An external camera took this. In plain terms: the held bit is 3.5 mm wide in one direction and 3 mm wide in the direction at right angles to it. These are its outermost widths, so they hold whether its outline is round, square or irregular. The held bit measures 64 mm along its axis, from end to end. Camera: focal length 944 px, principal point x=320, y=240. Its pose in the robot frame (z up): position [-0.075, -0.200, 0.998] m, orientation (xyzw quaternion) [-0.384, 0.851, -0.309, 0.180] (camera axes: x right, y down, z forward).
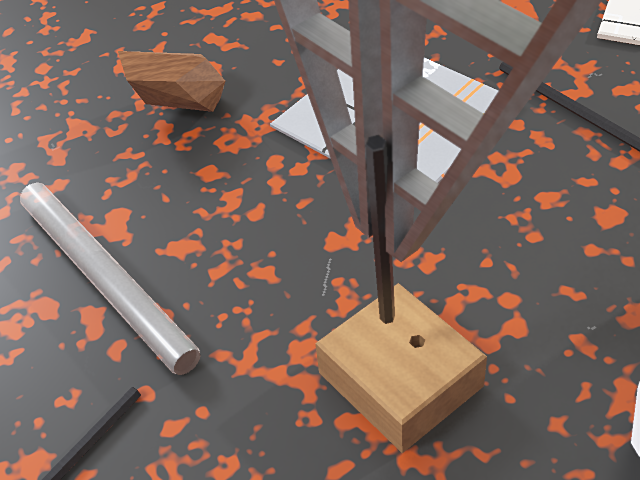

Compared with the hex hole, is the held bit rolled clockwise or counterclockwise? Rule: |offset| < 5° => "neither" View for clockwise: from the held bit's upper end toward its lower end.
neither

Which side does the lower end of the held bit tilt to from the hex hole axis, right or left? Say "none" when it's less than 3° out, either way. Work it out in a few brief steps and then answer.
Lower end at x=387, y=317
50 mm back along its center line: x=379, y=192
If it were straight, that would be at x=382, y=147
The difference has a component of 3.3 px left
At about 5.74 px/mm, that's 3.3 / 5.74 = 0.6 mm
Its upper end leans asin(0.6 / 50) = 1° that way, so its lower end points right
So: none

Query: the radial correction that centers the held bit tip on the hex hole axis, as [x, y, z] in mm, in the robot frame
[-2.1, -7.0, 0.0]

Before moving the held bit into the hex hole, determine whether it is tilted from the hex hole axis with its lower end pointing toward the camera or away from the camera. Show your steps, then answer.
If it were straight, the held bit would be seen about 37° from end-on
It's seen about 25° from end-on
Its upper end leans 37 - 25 = 12° toward the camera, so its lower end points away from the camera
So: away

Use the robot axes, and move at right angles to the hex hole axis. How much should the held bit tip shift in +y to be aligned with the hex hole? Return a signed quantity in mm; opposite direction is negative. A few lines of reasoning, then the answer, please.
Move right ≈ 6.6 mm, along [-0.68, -0.73, 0.00]
Move away from the camera ≈ 3.3 mm, along [0.73, -0.68, 0.00]
y: 6.6 × -0.73 + 3.3 × -0.68 = -7.1 mm
So: -7.1

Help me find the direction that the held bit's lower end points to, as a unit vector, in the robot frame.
[0.14, -0.15, -0.98]

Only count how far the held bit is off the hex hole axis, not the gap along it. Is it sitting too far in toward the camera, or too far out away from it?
Too far in toward the camera

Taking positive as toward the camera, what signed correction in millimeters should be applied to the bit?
-3.3 mm

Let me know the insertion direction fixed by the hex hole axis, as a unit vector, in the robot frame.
[0.00, 0.00, -1.00]
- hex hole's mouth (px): x=417, y=341
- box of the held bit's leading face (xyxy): [379, 310, 394, 324]
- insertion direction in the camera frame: [0.07, 0.66, 0.74]
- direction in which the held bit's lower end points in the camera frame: [0.09, 0.50, 0.86]
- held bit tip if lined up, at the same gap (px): x=417, y=305
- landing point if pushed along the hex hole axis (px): x=388, y=353
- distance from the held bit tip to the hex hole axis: 7.3 mm
